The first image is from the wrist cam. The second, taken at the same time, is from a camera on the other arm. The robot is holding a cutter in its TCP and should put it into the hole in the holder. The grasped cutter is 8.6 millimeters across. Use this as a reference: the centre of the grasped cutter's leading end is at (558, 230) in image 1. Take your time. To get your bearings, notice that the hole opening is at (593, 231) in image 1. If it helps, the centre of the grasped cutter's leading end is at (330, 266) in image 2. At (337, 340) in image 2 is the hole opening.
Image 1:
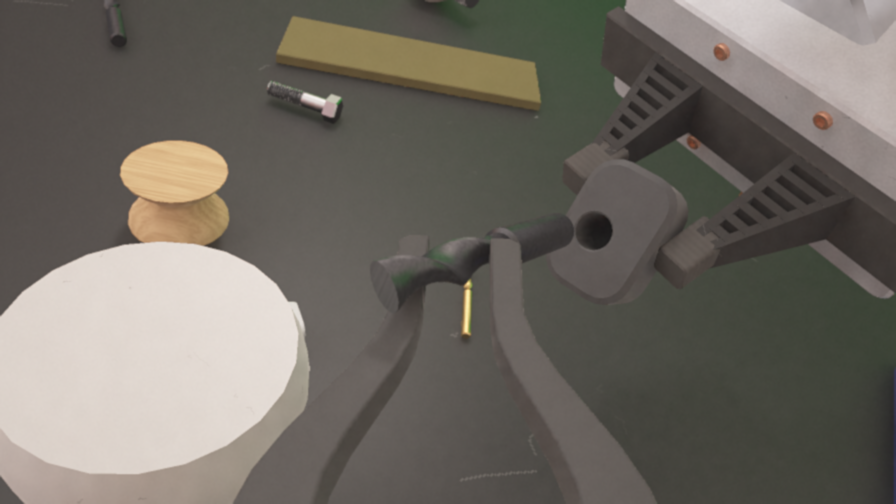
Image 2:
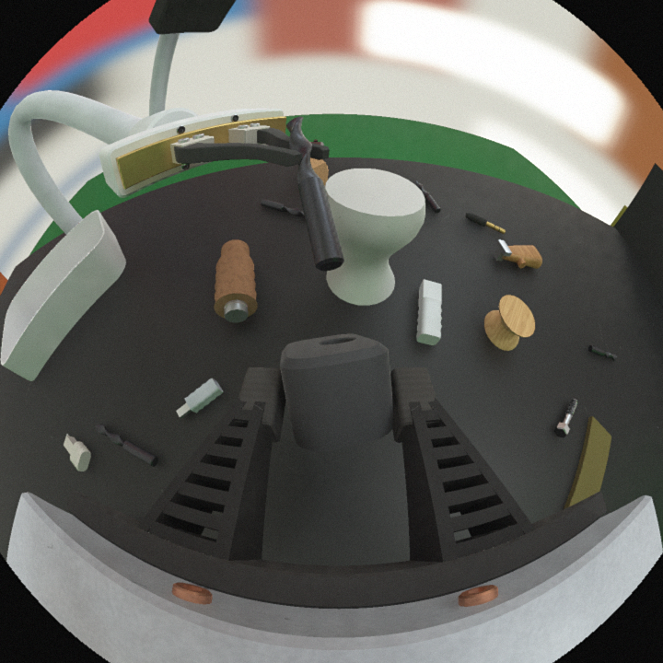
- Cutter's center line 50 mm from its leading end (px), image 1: (453, 264)
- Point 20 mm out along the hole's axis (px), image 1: (571, 224)
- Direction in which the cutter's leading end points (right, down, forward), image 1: [0.51, -0.15, 0.85]
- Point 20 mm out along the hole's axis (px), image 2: (327, 269)
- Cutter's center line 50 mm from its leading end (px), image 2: (302, 150)
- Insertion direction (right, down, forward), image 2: [0.14, 0.99, 0.09]
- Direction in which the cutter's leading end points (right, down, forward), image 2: [0.21, 0.97, -0.10]
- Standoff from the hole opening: 21 mm
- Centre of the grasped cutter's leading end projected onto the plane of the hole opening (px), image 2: (340, 339)
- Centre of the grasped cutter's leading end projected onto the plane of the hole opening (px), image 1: (583, 236)
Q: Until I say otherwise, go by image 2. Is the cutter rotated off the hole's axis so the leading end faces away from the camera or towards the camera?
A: Towards
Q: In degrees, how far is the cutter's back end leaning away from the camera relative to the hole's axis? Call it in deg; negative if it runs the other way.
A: 11
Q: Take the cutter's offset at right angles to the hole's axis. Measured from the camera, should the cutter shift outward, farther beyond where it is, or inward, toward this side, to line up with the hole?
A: Inward
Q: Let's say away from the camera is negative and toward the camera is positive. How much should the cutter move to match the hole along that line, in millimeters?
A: +3 mm
